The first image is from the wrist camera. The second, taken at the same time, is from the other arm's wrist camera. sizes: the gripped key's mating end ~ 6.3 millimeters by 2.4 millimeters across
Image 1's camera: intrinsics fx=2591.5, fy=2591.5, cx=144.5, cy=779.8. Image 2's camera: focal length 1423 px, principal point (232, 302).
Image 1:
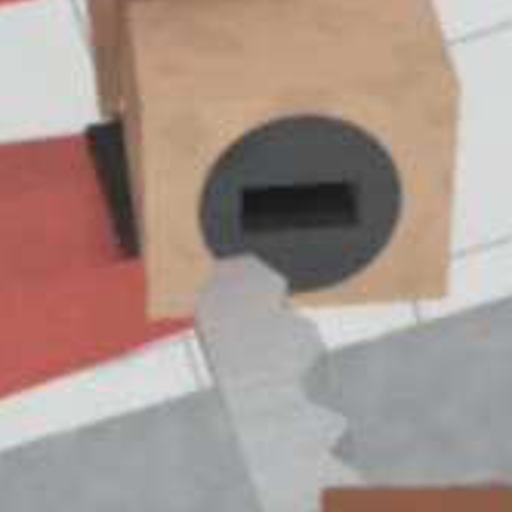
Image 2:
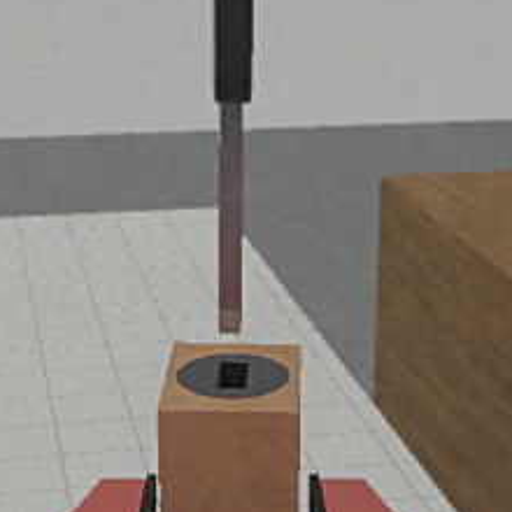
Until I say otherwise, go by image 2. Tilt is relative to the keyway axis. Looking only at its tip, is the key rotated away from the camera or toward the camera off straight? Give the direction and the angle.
Toward the camera, 6°

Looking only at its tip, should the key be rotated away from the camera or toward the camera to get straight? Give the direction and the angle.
Away from the camera, 6°

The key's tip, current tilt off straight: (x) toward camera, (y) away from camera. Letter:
x

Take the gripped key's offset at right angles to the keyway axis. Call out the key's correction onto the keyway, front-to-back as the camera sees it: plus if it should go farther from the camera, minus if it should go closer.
+4.5 mm
